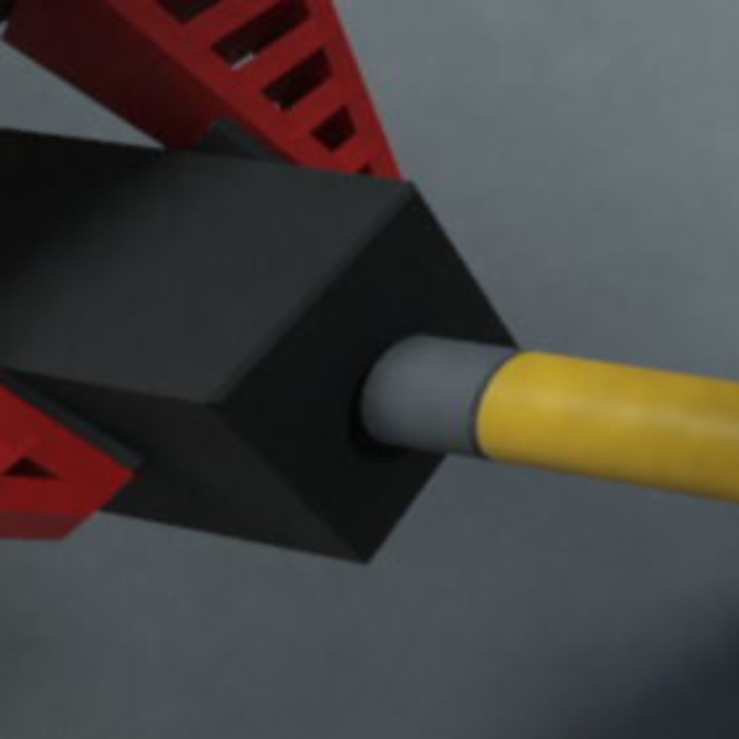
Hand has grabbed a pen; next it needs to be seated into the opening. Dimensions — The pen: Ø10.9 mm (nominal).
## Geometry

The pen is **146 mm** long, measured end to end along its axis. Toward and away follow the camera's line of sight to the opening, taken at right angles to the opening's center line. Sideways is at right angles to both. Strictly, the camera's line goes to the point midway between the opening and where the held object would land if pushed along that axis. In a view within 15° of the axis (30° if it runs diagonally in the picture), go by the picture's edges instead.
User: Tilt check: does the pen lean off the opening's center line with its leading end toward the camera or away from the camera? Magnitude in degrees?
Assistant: Away, 3 degrees

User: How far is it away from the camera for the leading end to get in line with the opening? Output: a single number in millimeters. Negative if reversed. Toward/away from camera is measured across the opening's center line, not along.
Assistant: 1.6

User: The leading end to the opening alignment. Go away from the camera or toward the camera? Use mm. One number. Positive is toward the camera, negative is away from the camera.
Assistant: -1.6

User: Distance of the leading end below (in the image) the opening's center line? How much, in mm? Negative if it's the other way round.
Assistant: -1.0

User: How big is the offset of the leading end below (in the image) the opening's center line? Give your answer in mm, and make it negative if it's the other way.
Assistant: -1.0

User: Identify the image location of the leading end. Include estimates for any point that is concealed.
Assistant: (399, 387)

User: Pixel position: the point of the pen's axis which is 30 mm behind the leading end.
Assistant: (652, 428)

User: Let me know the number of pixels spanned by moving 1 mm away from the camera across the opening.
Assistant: 6.8

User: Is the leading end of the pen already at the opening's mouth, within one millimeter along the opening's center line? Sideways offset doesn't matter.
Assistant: Yes

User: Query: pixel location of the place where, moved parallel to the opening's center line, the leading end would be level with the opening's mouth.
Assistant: (395, 386)

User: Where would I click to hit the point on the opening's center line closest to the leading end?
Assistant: (406, 399)

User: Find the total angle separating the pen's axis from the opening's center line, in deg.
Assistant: 3 degrees
